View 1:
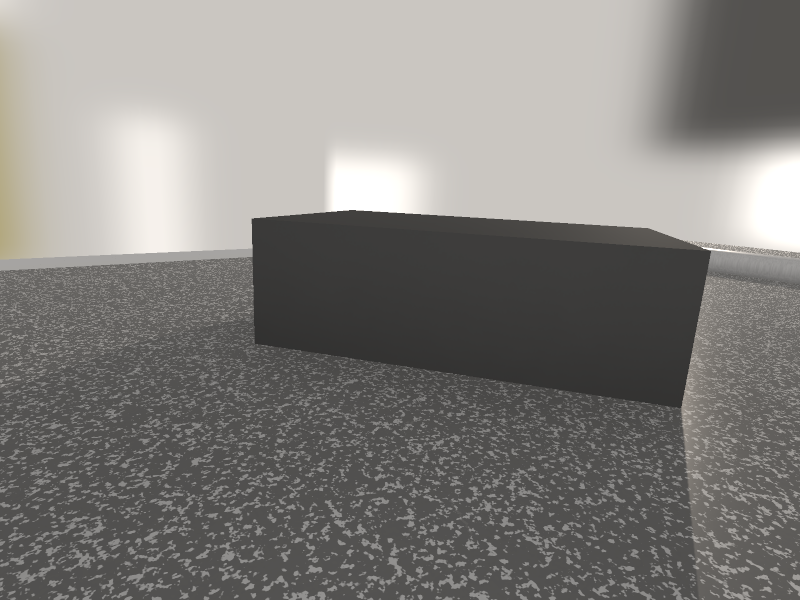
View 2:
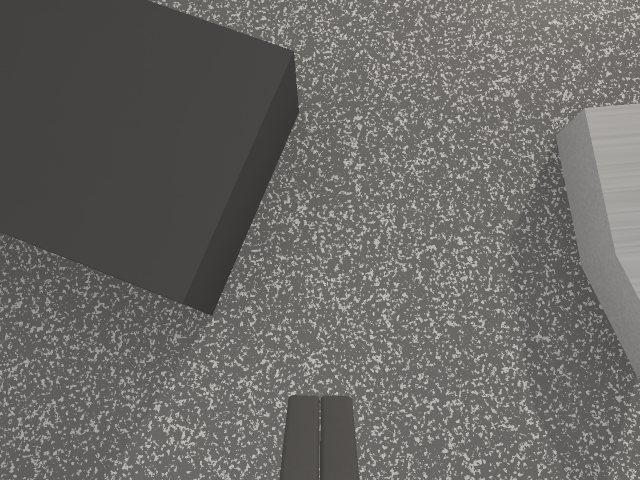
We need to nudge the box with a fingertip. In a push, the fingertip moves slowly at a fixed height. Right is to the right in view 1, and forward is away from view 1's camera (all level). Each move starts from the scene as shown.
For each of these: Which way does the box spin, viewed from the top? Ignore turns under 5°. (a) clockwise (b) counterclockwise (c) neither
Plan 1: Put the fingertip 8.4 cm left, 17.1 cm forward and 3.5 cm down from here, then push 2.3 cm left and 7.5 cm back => b
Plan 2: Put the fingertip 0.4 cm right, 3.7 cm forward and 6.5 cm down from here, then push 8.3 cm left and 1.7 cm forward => a
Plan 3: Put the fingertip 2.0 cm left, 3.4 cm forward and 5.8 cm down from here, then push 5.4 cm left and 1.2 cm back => a
